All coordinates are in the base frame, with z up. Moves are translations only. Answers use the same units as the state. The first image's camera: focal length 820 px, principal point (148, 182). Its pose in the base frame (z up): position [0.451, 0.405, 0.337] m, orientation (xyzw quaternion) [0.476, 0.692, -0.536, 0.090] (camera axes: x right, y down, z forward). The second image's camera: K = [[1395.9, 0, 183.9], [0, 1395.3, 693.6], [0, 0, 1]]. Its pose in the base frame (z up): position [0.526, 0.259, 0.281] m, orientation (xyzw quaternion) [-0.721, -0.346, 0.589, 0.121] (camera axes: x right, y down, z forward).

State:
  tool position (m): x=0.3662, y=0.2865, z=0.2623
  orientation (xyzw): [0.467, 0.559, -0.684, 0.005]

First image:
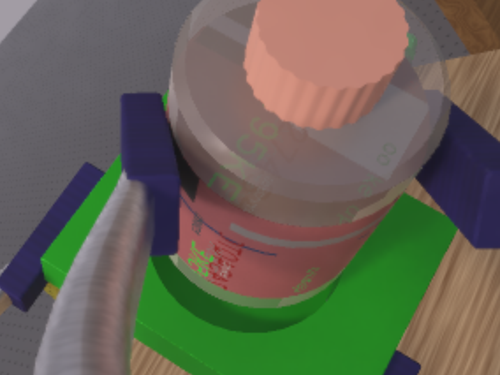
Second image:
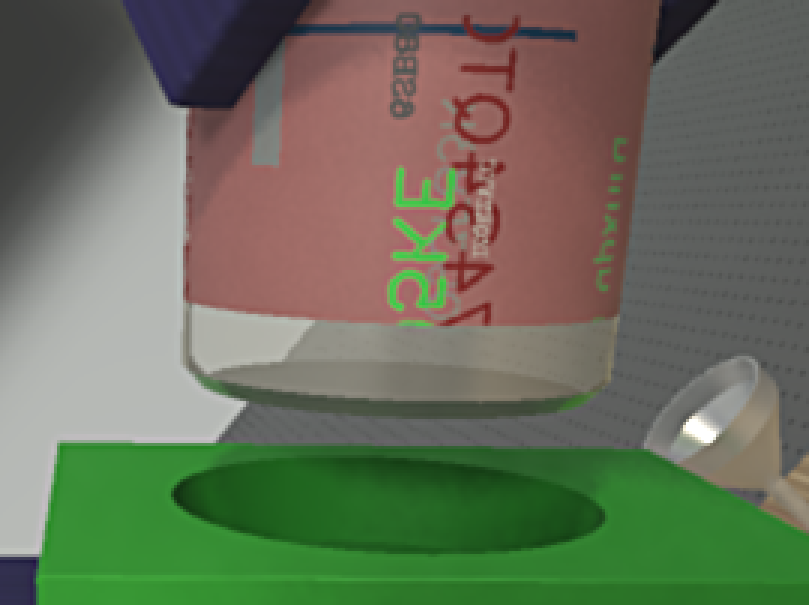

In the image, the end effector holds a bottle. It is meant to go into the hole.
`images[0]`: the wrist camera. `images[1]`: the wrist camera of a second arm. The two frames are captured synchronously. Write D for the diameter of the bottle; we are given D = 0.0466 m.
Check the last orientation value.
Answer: [0.467, 0.559, -0.684, 0.005]
